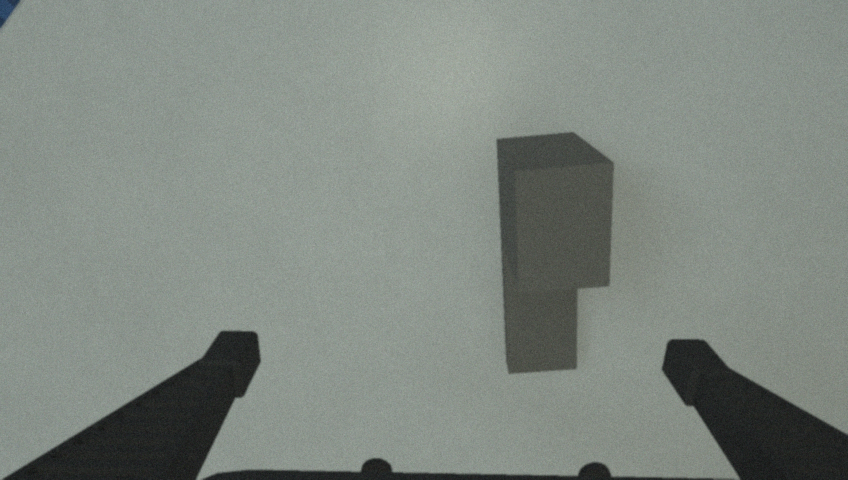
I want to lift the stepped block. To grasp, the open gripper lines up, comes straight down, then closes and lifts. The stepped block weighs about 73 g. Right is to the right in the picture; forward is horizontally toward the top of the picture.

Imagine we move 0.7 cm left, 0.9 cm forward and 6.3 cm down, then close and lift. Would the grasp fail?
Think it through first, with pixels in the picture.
Open fingertips: [286, 231] and [578, 236]
Their height above the table: 2.9 cm
Way in: a finger hits the stepped block at [598, 270].
Answer: Yes.
